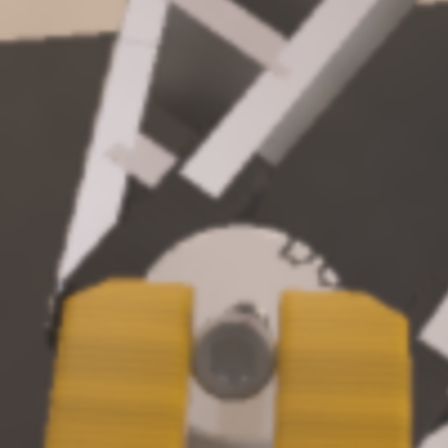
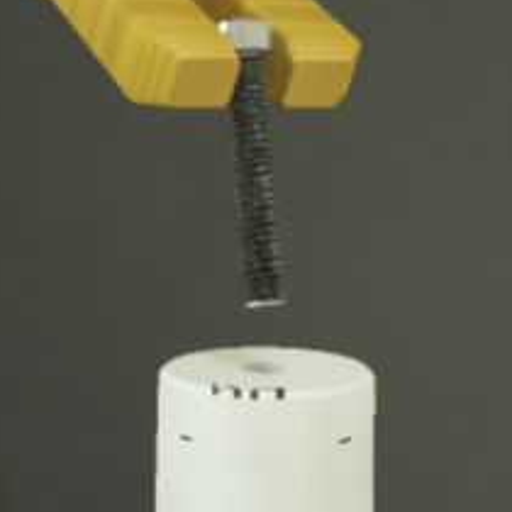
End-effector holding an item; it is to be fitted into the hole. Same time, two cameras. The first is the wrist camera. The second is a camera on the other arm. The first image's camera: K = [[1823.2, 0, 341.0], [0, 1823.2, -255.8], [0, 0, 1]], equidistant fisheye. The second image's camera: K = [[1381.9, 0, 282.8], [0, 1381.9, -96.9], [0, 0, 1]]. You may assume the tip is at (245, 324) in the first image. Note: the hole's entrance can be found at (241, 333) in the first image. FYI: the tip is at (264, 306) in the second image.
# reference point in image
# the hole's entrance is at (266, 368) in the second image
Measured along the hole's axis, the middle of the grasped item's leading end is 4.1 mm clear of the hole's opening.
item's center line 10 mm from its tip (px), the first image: (239, 340)
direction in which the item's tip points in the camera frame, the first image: [-0.02, 0.22, 0.97]
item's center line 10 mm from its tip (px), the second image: (251, 160)
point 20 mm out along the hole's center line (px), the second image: (272, 72)
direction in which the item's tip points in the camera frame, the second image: [0.10, 0.94, -0.34]
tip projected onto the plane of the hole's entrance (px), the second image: (263, 368)
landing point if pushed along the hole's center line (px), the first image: (244, 334)
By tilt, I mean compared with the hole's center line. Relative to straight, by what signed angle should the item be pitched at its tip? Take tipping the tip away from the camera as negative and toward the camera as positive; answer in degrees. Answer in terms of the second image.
-13°
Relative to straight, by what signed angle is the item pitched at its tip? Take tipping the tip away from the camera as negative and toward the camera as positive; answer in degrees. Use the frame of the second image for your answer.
+13°
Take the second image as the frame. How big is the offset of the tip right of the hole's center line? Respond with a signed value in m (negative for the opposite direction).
-0.0002
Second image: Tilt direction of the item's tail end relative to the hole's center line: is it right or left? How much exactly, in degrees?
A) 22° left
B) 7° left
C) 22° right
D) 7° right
B
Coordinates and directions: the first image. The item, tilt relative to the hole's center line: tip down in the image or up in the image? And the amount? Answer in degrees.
14° up
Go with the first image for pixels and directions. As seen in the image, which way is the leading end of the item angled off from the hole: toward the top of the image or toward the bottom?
top
